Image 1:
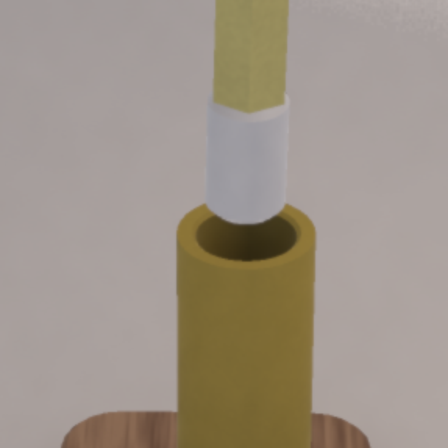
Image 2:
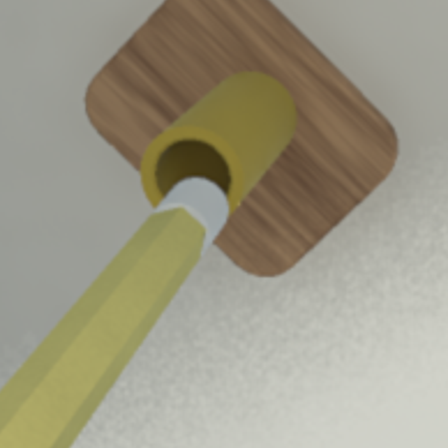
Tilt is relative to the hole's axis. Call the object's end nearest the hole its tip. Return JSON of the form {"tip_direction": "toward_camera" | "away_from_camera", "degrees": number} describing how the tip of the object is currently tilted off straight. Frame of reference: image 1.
{"tip_direction": "away_from_camera", "degrees": 2}
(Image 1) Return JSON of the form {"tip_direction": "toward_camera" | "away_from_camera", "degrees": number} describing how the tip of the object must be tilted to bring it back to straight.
{"tip_direction": "toward_camera", "degrees": 2}
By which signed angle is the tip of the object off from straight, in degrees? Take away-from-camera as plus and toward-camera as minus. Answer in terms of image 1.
+2°
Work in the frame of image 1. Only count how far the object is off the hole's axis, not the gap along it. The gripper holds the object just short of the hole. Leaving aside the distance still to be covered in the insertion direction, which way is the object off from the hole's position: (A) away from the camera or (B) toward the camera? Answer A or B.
B
